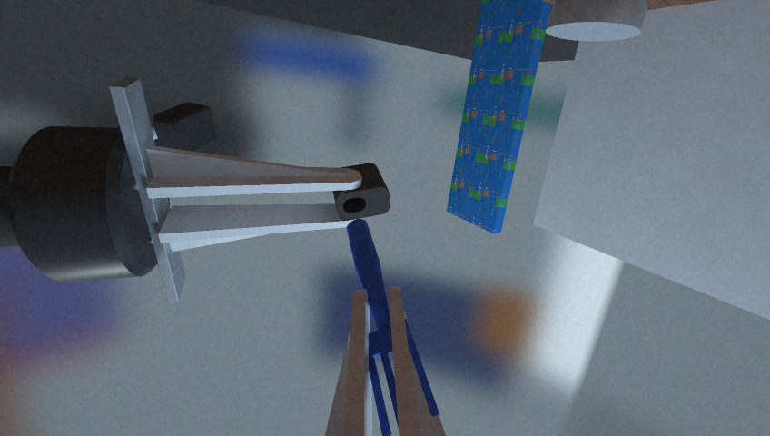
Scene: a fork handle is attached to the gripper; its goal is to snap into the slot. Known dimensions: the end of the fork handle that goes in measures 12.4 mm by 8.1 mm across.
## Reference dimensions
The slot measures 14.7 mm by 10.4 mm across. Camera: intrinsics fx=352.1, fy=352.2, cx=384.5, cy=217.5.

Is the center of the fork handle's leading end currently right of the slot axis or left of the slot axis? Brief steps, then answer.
Leading end at (356, 223), slot at (354, 205)
Gap along the axis ≈ 20.8 mm
Pushed straight in, it lands at (351, 205)
Its miss has a component of 3.3 px left
Scale that way ≈ 1.6 px/mm
Offset = 3.3 / 1.6 = 2.1 mm
Answer: left
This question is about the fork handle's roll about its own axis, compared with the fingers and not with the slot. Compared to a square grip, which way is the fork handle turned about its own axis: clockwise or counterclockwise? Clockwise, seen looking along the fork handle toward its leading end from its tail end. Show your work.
Across its leading end, its midline runs from (350, 225) to (362, 220)
Square in the fingers, that would run from (349, 224) to (362, 222)
So it's rolled about 14° counterclockwise
Answer: counterclockwise
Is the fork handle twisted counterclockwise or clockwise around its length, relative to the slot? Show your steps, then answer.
Across its leading end, its midline runs from (350, 225) to (362, 220)
Matched to the slot, that would run from (349, 224) to (362, 222)
So it's rolled about 14° counterclockwise
Answer: counterclockwise
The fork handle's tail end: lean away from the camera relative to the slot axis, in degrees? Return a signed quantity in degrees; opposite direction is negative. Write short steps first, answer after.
If it were straight, the fork handle would be seen about 34° from end-on
It's seen about 33° from end-on
Its tail end leans 34 - 33 = 1° closer to the camera, so its leading end points farther from the camera
Answer: -1
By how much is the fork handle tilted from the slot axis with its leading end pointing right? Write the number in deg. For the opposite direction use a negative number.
0
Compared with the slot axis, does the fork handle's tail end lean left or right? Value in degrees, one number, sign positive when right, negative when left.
0
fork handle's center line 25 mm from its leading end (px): (363, 248)
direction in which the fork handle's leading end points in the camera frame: [-0.21, -0.52, 0.83]
